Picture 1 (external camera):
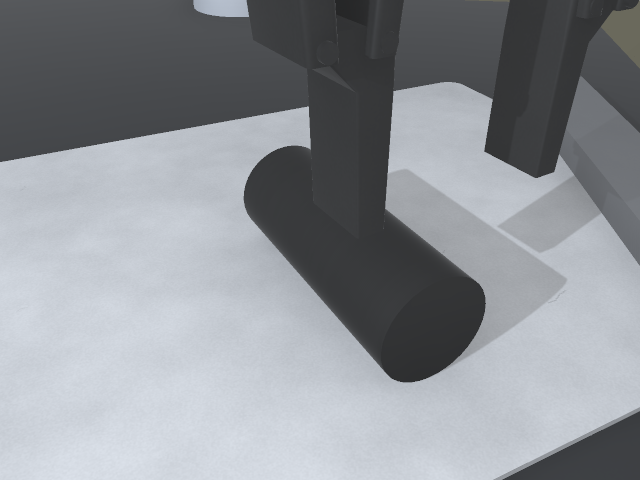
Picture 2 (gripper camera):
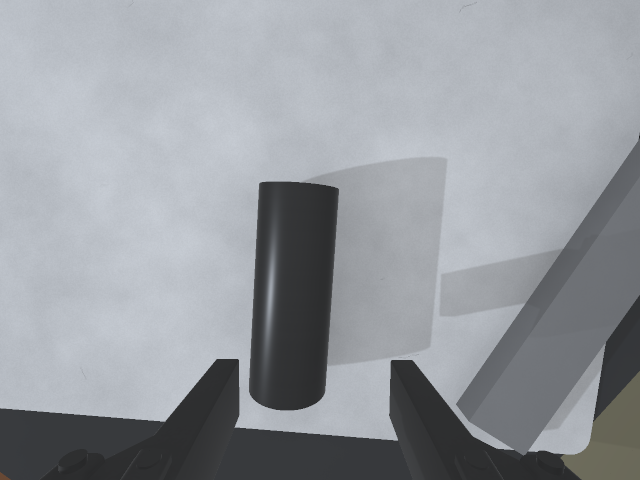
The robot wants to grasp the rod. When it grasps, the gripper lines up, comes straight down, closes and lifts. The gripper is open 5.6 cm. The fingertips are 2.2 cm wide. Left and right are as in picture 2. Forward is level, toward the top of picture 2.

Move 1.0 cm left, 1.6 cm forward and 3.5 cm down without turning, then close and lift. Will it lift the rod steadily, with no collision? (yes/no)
yes

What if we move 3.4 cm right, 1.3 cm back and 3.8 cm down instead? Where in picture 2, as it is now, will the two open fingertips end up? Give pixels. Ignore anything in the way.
[328, 368] and [439, 369]
